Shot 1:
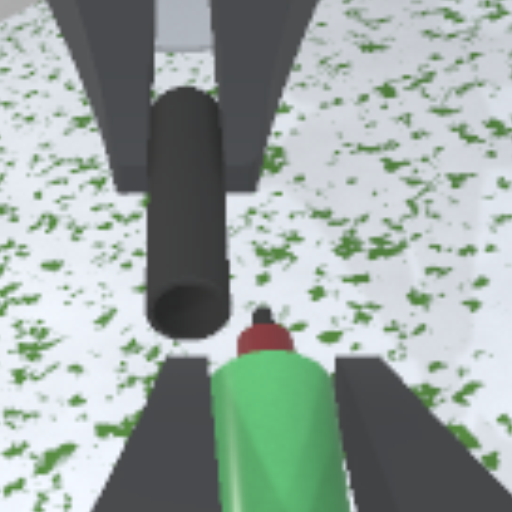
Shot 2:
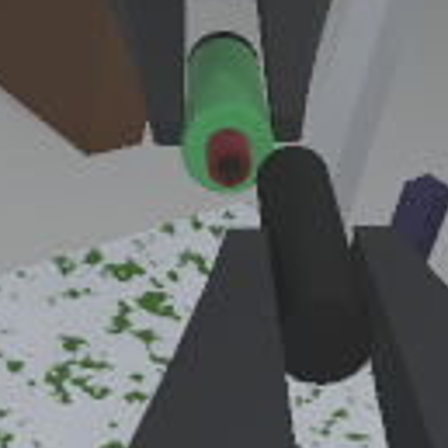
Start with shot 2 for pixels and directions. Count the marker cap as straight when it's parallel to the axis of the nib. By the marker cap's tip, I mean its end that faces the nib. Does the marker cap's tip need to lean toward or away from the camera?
It needs to lean away from the camera.
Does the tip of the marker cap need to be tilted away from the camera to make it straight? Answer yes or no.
yes
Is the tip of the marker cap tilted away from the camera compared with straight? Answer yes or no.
no
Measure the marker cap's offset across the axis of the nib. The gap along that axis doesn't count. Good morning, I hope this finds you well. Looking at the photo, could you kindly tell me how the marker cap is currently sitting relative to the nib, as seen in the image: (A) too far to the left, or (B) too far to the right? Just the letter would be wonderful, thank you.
B
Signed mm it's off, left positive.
-9.1 mm
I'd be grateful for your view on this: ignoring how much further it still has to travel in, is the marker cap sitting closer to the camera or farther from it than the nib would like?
farther
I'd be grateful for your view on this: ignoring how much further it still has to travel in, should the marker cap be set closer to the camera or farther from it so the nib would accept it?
closer
